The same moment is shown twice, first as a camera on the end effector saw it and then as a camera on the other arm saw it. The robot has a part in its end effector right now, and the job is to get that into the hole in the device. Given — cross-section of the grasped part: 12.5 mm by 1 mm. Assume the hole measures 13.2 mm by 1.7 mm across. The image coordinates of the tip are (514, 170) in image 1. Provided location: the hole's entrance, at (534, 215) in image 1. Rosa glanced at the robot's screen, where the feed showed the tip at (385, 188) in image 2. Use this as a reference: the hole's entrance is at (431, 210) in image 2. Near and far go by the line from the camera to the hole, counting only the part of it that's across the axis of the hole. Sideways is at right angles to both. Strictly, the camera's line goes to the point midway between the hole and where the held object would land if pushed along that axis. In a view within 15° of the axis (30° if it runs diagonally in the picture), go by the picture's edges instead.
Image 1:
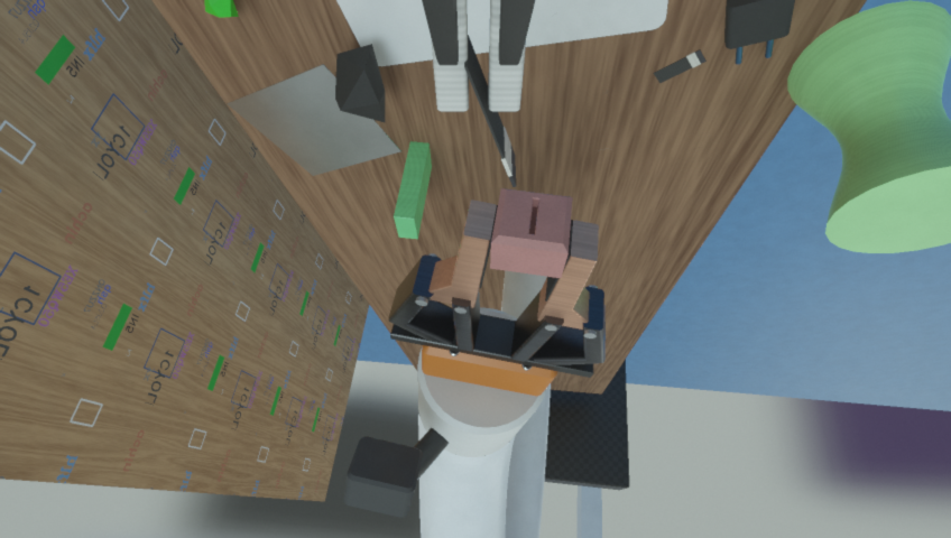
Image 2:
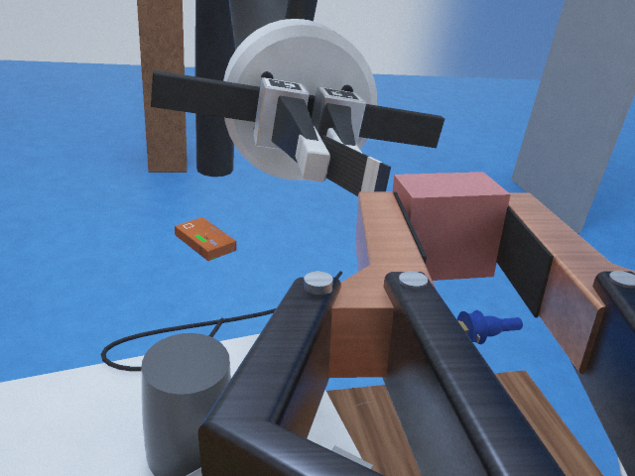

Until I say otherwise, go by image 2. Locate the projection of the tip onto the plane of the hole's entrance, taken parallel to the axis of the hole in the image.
(403, 214)
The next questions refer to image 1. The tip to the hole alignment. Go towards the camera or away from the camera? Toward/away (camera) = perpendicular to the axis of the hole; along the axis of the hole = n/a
Towards
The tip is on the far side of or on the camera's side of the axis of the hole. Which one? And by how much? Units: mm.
Far side, 0.9 mm
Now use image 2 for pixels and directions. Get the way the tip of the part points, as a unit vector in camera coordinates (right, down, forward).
[0.49, 0.38, -0.78]
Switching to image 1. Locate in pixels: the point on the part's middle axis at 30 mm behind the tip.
(475, 73)
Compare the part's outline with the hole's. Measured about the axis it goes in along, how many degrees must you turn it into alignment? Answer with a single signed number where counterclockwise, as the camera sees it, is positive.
-9 degrees
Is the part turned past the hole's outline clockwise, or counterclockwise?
counterclockwise
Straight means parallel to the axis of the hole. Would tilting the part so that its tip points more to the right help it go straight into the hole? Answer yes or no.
no
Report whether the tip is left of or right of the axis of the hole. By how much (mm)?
Left, 7.2 mm
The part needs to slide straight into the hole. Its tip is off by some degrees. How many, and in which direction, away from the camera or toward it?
2 degrees, toward the camera.
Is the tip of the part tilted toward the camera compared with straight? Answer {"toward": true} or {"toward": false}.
{"toward": true}
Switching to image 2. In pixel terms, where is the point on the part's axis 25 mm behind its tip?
(337, 163)
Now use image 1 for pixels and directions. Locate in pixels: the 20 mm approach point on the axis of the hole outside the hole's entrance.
(541, 168)
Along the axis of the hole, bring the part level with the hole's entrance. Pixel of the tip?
(510, 210)
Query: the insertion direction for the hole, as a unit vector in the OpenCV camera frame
[0.00, 0.52, 0.85]
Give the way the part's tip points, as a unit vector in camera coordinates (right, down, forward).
[0.34, 0.56, 0.76]
